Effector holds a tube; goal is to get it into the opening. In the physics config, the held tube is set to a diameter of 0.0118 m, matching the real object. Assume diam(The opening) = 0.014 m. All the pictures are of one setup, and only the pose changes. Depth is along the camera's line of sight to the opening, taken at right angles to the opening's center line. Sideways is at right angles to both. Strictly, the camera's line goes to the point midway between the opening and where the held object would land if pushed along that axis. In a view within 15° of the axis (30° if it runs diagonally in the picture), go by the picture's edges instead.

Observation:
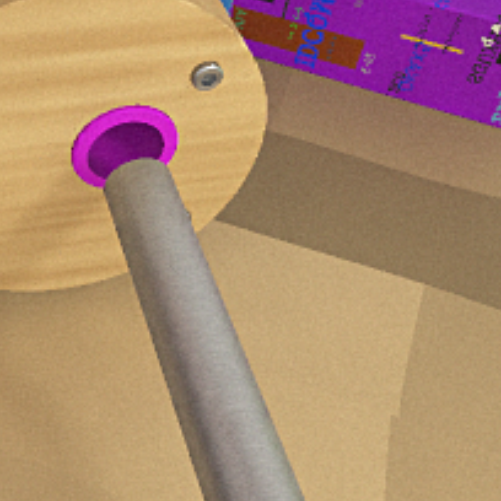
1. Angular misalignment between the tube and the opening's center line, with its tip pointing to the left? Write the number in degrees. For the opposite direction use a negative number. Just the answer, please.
0
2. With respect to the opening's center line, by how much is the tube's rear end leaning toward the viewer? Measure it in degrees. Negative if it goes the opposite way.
0
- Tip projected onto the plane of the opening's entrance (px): [125, 152]

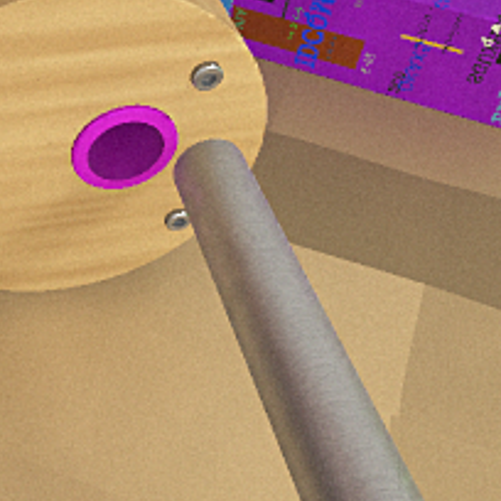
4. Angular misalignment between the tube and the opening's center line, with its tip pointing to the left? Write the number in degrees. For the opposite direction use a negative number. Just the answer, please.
0
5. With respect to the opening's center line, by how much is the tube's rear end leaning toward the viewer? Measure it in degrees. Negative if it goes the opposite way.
9
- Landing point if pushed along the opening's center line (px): [187, 124]

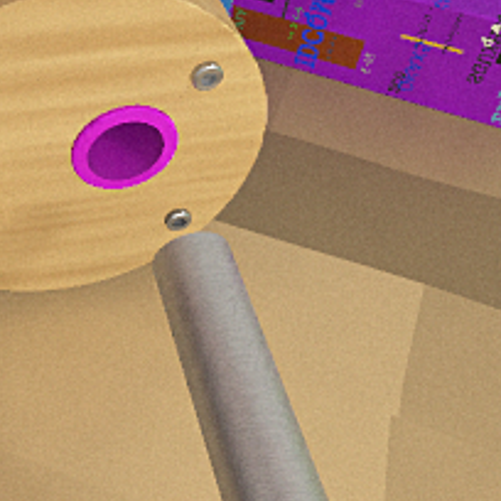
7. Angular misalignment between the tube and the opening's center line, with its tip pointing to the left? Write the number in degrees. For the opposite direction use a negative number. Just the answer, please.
-2
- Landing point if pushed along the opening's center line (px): [139, 128]

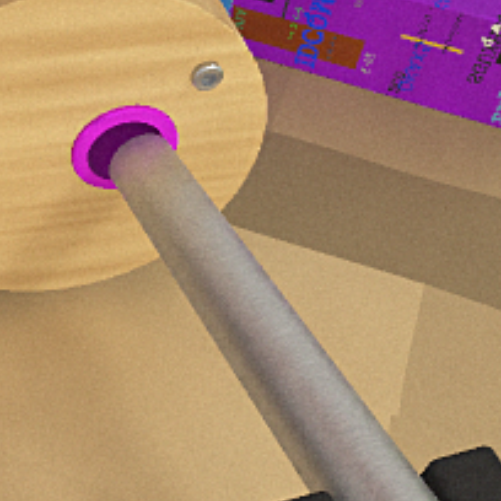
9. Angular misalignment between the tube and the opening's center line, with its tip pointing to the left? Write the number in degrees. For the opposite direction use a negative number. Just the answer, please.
10
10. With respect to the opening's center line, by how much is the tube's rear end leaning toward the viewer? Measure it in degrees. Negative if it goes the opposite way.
3
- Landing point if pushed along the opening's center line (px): [137, 155]

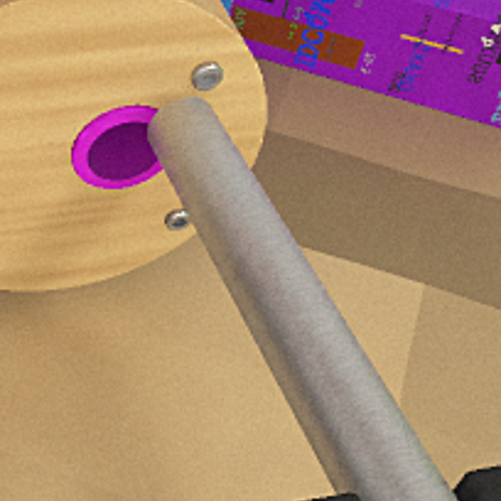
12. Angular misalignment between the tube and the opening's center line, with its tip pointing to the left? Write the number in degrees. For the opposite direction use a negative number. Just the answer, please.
5
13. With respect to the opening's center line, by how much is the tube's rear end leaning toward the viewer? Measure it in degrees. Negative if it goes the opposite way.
-3
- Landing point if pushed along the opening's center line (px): [175, 114]

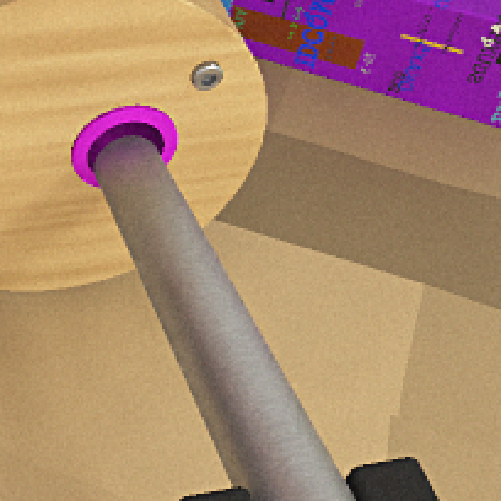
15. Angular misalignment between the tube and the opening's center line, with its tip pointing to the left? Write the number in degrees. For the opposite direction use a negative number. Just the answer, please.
4
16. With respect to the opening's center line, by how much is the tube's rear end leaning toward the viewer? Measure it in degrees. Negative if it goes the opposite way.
8
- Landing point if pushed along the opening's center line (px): [124, 159]

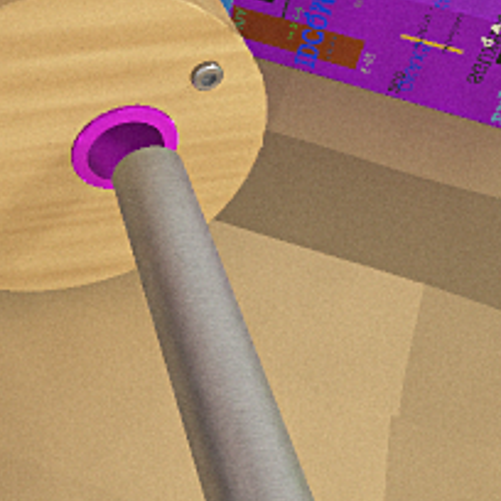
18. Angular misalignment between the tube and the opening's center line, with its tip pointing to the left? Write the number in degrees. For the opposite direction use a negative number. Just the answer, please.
-2
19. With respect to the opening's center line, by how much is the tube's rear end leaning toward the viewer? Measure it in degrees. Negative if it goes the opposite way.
2
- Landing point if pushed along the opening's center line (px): [129, 125]

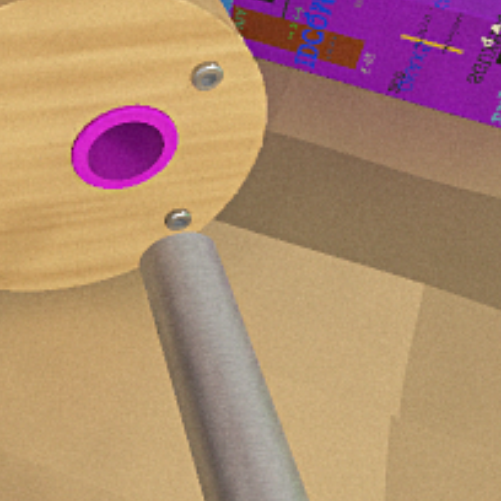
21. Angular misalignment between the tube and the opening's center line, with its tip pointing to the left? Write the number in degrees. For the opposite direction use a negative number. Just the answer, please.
-2
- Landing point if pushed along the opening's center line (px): [129, 132]
